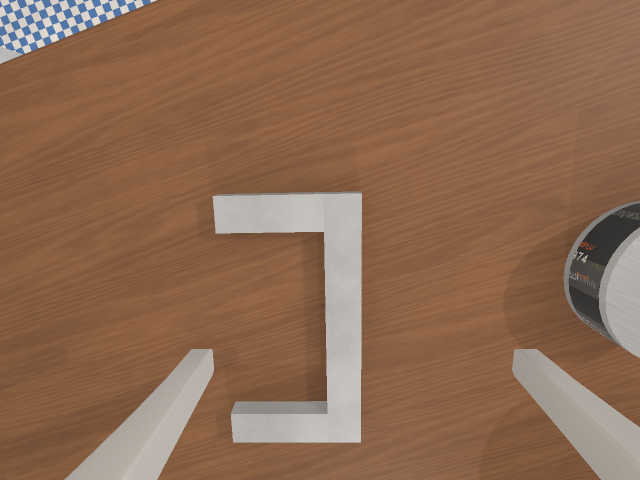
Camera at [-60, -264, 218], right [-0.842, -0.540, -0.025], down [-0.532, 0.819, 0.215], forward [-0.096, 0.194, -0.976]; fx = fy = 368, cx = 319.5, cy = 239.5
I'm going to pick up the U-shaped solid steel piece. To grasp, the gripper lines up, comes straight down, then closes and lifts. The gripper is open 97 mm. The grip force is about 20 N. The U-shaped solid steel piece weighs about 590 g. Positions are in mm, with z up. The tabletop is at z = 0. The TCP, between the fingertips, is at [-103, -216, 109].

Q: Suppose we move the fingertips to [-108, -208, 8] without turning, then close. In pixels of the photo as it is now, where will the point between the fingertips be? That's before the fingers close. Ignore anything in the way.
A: [346, 284]

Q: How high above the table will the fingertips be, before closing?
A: 8 mm

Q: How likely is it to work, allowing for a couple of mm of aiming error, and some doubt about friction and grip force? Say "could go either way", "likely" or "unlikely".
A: could go either way

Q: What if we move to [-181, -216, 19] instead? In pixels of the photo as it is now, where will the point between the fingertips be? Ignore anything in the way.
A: [458, 344]

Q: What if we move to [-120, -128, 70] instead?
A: [281, 474]

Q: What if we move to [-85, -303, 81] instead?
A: [451, 103]

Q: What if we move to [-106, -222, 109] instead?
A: [381, 350]

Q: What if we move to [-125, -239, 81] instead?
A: [434, 306]

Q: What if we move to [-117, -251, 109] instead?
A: [462, 296]
